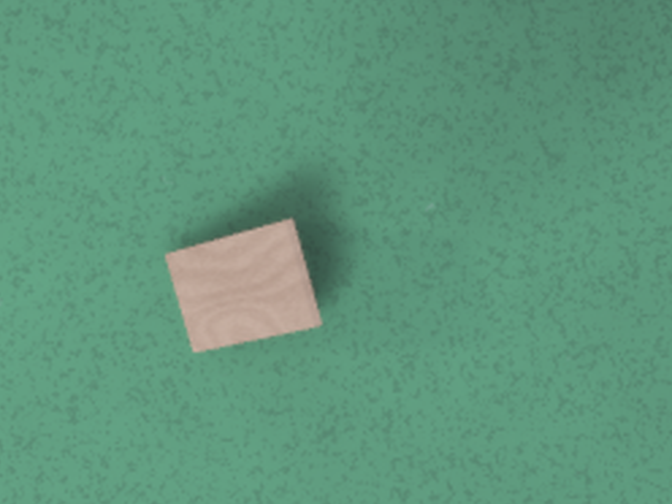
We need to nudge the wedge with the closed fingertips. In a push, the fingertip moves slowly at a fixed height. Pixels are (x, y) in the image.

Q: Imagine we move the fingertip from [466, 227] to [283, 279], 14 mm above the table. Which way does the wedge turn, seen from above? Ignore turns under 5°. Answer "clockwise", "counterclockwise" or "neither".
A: neither
